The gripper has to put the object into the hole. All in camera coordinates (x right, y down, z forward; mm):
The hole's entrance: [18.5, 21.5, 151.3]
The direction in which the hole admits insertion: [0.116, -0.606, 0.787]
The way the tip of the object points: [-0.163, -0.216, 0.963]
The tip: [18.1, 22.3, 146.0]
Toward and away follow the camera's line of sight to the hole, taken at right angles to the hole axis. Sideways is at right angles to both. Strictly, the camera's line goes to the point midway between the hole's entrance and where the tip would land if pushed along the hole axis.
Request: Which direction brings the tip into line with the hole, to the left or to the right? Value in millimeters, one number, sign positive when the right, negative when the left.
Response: -0.4
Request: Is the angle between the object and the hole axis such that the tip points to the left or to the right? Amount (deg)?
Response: 17° left
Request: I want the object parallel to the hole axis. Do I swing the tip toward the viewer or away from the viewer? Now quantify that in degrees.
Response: 25° toward
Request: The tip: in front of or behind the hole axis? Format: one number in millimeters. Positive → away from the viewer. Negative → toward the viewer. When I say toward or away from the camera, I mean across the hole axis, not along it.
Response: -2.6
